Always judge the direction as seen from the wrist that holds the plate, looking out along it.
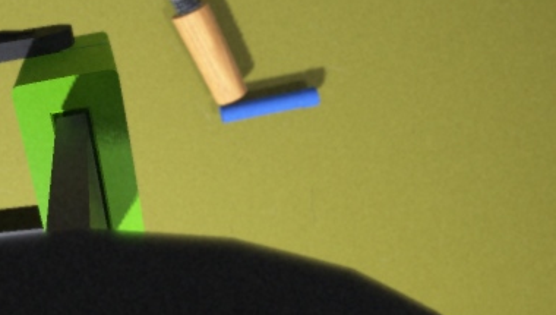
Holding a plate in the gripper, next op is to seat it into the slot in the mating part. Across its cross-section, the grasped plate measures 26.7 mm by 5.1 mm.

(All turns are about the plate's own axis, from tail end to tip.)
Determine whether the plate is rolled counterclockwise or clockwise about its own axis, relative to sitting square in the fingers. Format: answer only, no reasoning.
counterclockwise

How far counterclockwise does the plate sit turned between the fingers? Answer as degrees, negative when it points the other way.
9

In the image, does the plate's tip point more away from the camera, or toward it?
away
